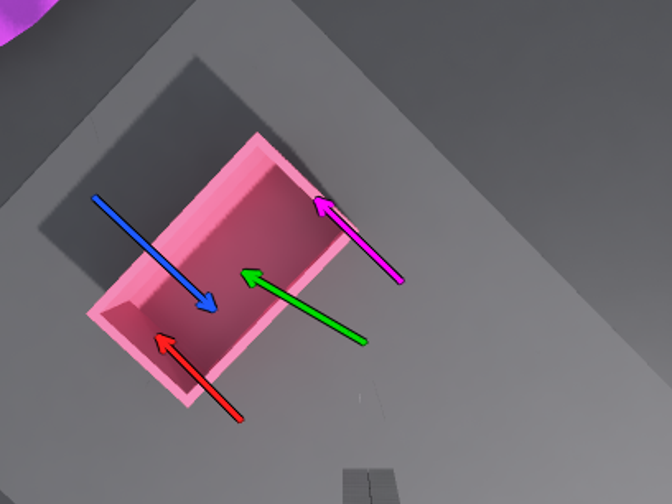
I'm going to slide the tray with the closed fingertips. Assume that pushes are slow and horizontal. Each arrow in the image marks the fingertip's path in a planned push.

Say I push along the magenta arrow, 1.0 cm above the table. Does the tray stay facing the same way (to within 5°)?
No
